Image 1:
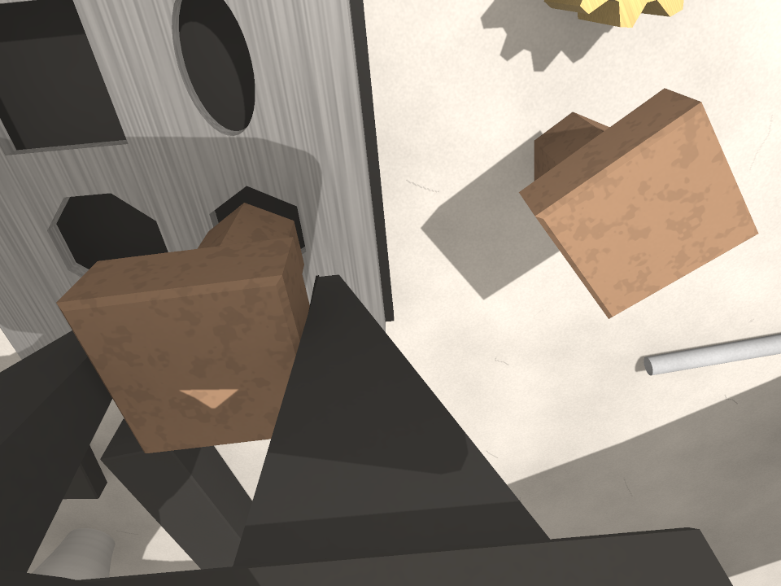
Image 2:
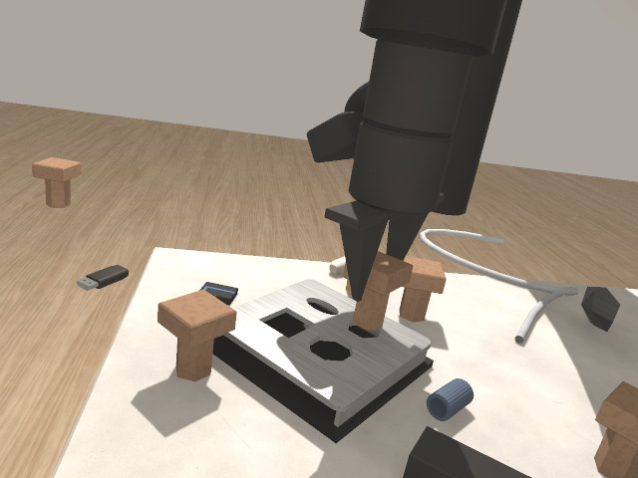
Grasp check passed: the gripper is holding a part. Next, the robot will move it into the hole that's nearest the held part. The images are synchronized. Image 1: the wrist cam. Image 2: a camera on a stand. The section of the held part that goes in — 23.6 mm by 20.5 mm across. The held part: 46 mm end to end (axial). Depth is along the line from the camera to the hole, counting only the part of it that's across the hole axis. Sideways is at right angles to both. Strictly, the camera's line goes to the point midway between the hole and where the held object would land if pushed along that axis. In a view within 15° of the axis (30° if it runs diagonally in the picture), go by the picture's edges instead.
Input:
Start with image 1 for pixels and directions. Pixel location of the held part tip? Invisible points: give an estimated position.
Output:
(257, 248)

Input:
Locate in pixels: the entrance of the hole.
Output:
(259, 233)

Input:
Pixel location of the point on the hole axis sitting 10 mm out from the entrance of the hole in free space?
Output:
(250, 252)

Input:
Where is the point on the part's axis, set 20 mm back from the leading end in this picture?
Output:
(239, 291)

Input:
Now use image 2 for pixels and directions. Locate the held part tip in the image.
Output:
(367, 321)

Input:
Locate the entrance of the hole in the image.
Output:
(364, 328)

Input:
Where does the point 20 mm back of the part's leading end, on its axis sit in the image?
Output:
(372, 296)

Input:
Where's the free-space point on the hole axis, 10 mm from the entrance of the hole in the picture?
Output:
(366, 316)

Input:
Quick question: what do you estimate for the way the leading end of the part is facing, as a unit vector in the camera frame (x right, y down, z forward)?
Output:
[-0.15, 0.93, 0.34]

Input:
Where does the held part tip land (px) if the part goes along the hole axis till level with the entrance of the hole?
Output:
(366, 329)

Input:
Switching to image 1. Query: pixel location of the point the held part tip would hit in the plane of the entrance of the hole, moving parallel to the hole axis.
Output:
(262, 237)

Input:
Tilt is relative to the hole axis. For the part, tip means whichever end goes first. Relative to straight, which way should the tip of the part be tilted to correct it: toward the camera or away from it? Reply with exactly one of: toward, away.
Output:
toward

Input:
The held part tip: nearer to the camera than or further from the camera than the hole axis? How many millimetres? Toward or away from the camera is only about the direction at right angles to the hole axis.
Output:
1 mm further

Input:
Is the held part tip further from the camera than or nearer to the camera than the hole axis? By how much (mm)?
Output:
1 mm further

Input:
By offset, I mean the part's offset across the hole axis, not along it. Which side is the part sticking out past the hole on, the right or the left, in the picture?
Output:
right

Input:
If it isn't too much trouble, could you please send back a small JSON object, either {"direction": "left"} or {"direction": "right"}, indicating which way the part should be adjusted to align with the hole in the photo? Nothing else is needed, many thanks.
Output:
{"direction": "left"}
